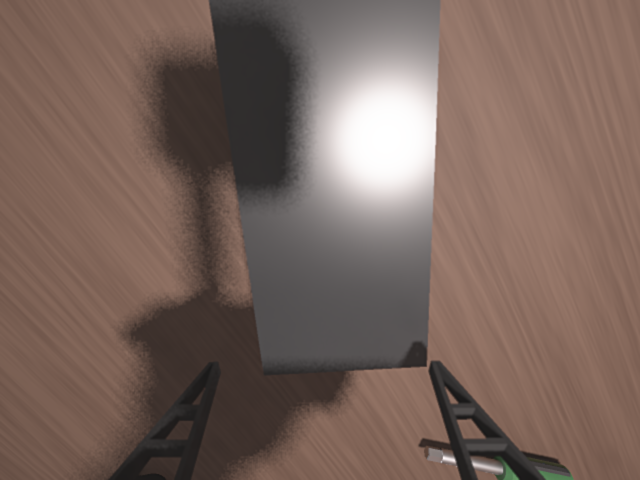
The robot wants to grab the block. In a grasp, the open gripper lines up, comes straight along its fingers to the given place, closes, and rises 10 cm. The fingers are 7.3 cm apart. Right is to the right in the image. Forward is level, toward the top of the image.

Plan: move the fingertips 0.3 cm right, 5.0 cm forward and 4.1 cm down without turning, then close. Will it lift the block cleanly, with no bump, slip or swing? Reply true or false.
true
